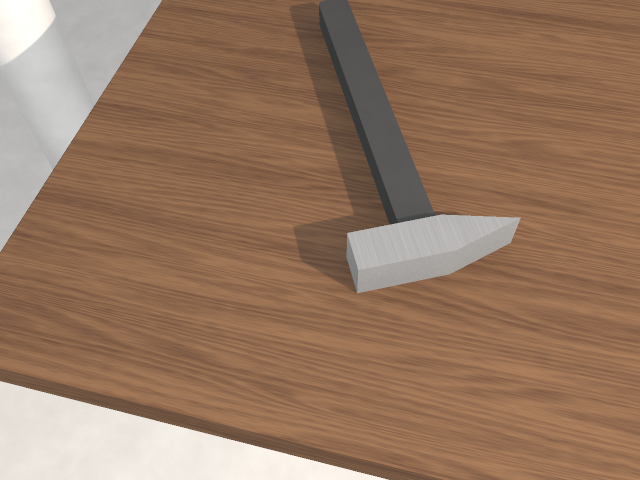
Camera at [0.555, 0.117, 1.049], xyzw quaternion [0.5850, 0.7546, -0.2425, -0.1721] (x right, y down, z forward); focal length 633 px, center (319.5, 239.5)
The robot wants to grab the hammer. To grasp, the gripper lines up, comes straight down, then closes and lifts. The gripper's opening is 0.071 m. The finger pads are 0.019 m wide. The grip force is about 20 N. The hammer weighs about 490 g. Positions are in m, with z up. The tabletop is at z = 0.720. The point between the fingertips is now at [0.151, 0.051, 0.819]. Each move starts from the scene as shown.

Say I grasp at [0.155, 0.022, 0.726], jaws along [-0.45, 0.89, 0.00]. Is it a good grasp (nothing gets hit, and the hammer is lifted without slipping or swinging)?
No

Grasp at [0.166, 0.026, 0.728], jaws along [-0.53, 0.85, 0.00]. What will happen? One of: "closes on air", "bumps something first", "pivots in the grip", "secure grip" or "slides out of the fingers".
pivots in the grip
